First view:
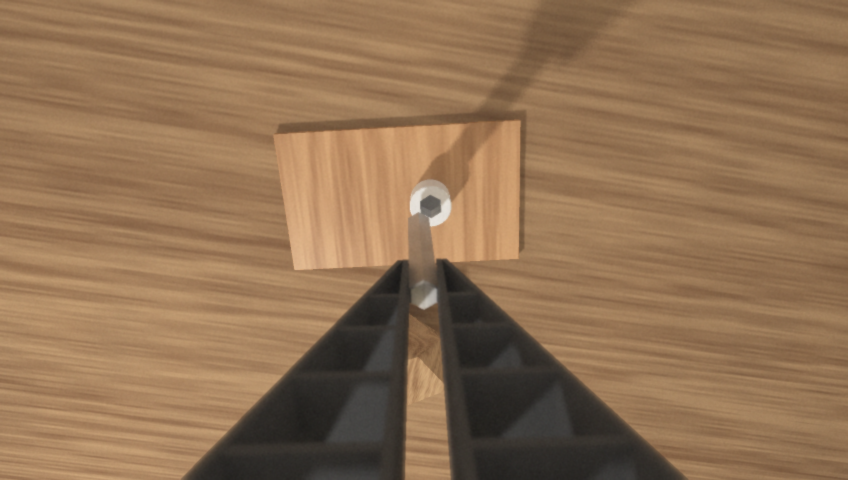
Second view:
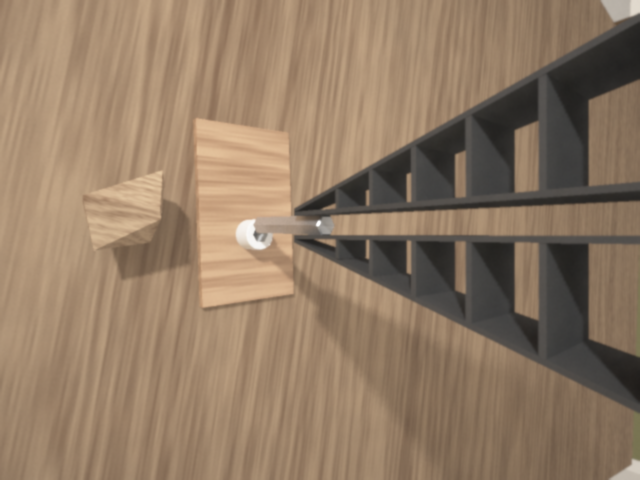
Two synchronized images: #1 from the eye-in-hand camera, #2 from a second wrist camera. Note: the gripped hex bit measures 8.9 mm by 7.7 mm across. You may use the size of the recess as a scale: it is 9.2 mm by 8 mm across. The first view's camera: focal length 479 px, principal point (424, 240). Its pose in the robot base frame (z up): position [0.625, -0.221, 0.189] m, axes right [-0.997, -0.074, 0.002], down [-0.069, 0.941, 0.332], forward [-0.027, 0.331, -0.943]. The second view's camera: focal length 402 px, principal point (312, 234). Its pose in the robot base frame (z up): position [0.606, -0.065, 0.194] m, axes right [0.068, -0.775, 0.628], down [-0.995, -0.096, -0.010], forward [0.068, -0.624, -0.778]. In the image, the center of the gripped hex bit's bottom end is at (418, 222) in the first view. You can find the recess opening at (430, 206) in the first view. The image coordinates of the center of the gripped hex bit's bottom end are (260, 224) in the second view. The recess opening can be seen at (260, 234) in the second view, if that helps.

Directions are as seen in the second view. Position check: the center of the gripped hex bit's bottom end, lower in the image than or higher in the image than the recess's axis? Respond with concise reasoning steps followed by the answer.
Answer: Tip at (260, 224), recess at (260, 234)
Gap along the axis ≈ 6.8 mm
Pushed straight in, it lands at (253, 225)
Its miss has a component of 9.3 px up in the image
Scale that way ≈ 1.95 px/mm
Offset = 9.3 / 1.95 = 4.8 mm
So: higher

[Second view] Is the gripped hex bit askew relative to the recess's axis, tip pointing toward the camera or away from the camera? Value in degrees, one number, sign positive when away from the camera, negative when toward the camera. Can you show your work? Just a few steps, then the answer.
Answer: Tip at (260, 224)
50 mm back along its center line: (320, 225)
If it were straight, that would be at (326, 221)
The difference has a component of 5.6 px toward the camera
At about 1.91 px/mm, that's 5.6 / 1.91 = 2.9 mm
Its back end leans asin(2.9 / 50) = 3° that way, so its tip points away from the camera
So: 3

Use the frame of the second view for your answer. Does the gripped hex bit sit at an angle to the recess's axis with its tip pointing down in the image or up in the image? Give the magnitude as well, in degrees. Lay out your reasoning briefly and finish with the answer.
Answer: Tip at (260, 224)
50 mm back along its center line: (320, 225)
If it were straight, that would be at (326, 221)
The difference has a component of 3.8 px down in the image
At about 2.51 px/mm, that's 3.8 / 2.51 = 1.5 mm
Its back end leans asin(1.5 / 50) = 2° that way, so its tip points up in the image
So: up, 2°

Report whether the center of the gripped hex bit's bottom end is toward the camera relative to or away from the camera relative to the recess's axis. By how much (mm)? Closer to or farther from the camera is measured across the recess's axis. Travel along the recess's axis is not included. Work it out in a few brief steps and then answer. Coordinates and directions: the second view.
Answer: The second view: tip at (260, 224), recess at (260, 234)
The first view: tip at (418, 222), recess at (430, 206)
Let g be the gap along the axis, d the offset away from the second view's camera, and s the offset downward in the second view
s ≈ -4.8 mm
In the second view it looks 0.1 mm out along the axis: 0.52 g + 0.85 d + 0.02 s = 0.1
In the first view it looks 5.7 mm out along the axis: 0.27 g - 0.96 d = 5.7
Solving: g = 6.9 mm, d = -4.0 mm
So: toward, 4.0 mm
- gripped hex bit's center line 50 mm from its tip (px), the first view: (423, 288)
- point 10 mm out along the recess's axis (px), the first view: (431, 214)
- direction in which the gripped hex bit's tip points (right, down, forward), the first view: [-0.04, -0.39, 0.92]
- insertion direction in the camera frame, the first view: [0.00, -0.33, 0.94]
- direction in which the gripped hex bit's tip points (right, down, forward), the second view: [-0.58, -0.02, 0.81]
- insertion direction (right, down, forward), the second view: [-0.63, 0.01, 0.78]
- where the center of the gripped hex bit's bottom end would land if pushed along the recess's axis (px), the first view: (418, 217)
